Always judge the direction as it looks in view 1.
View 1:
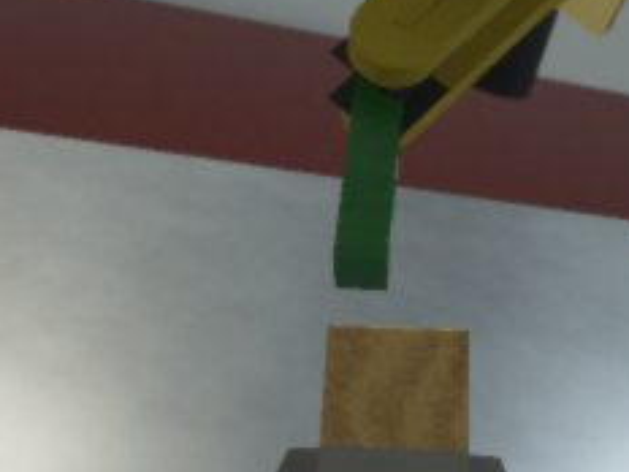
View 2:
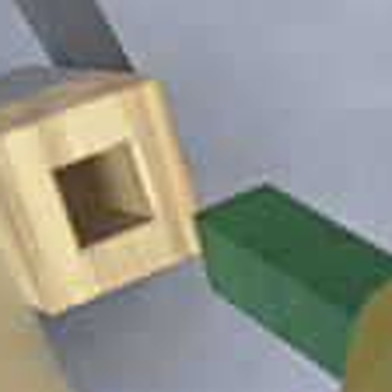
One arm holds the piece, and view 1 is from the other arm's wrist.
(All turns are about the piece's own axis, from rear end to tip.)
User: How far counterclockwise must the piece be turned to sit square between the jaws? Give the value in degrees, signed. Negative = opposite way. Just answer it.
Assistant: -6
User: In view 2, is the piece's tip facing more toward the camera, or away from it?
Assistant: Away
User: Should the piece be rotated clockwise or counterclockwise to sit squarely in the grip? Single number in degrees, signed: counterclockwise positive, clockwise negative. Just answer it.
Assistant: -6
